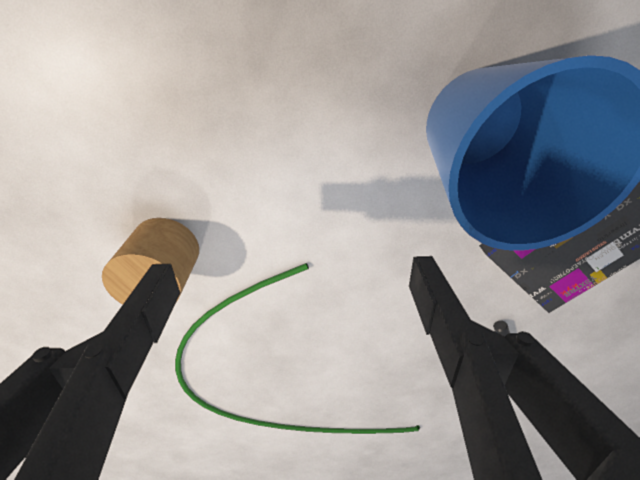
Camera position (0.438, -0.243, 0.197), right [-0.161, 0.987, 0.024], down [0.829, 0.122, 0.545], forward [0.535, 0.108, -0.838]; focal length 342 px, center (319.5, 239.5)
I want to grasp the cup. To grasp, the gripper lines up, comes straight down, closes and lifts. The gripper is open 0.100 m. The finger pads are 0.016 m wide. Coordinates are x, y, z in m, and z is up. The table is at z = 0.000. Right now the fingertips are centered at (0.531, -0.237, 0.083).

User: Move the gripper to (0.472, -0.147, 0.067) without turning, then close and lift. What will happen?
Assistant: It's held firmly, and lifts cleanly.

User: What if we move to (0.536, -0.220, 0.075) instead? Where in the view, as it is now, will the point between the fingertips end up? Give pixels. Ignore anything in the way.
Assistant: (329, 277)

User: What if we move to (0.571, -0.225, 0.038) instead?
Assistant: (308, 282)

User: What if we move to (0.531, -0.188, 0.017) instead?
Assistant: (378, 215)

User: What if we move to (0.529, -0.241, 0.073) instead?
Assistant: (285, 256)

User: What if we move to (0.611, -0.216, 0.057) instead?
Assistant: (312, 353)

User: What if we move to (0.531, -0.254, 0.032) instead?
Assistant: (264, 212)
